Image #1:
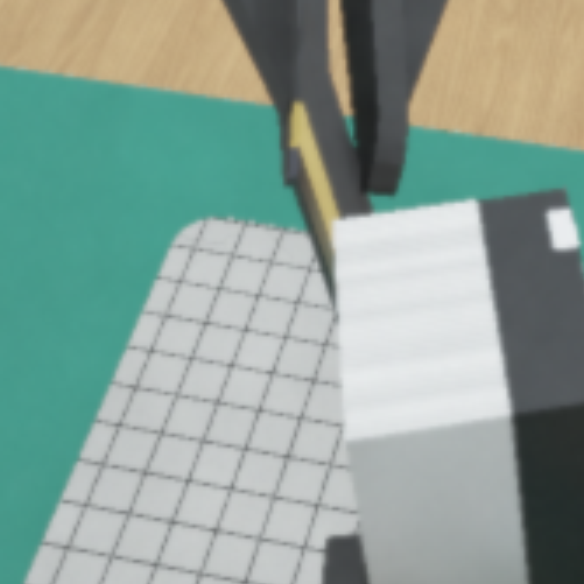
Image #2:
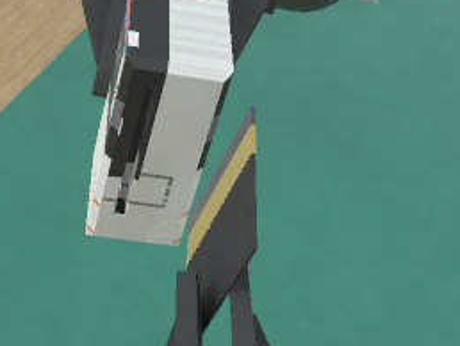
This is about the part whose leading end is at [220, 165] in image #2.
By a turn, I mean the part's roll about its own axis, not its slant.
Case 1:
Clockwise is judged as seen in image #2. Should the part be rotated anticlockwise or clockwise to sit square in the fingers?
Anticlockwise

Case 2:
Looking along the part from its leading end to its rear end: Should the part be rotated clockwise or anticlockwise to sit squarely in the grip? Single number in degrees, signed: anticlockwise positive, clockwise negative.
-25

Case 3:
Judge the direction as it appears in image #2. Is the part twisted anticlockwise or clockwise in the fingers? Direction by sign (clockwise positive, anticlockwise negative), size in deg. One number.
25
